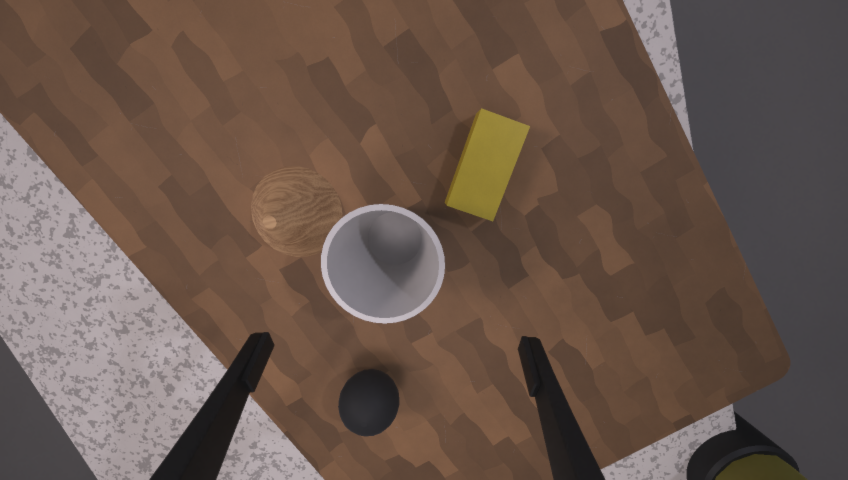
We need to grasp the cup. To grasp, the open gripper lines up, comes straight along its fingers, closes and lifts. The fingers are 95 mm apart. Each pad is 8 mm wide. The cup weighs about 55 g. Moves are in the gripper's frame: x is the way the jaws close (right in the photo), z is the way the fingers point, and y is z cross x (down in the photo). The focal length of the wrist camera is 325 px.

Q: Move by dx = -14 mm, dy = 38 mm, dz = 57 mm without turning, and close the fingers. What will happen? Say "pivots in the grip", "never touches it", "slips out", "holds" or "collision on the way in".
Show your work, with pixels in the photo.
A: Open fingertips: [302, 296] and [462, 299]
Their height above the table: 85 mm
Way in: clear.
Between the pads: nothing. They close 2 mm short of it.
Answer: never touches it
